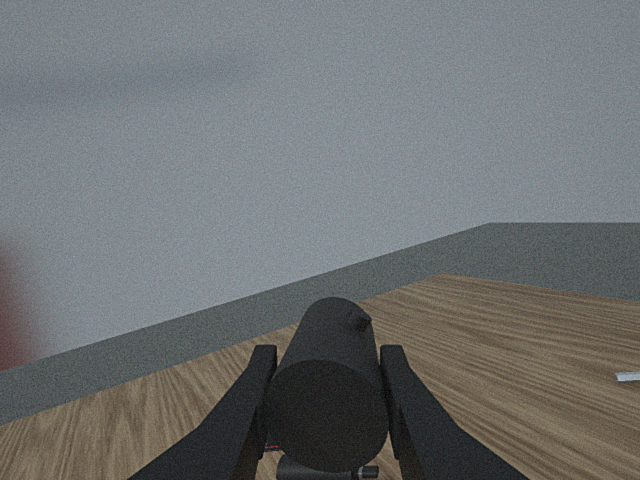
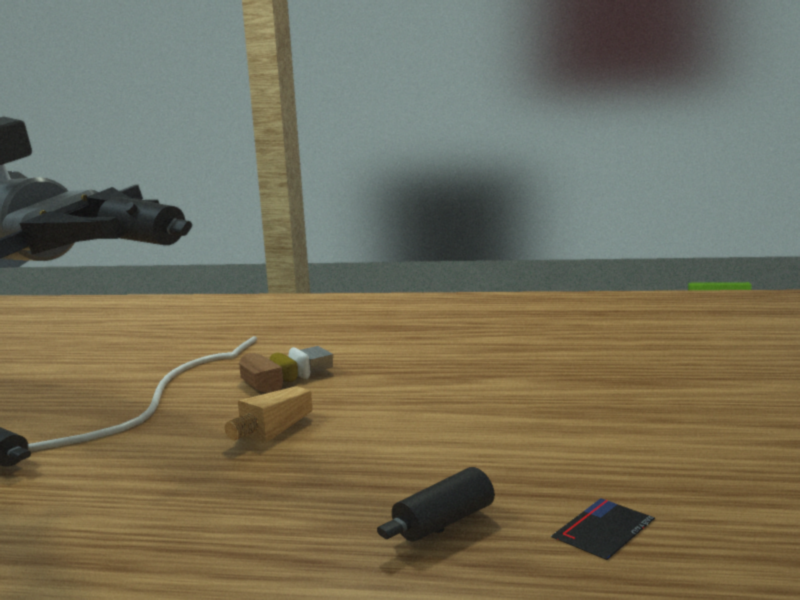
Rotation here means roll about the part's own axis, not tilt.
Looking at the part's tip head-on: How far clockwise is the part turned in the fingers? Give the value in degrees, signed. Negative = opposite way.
-31
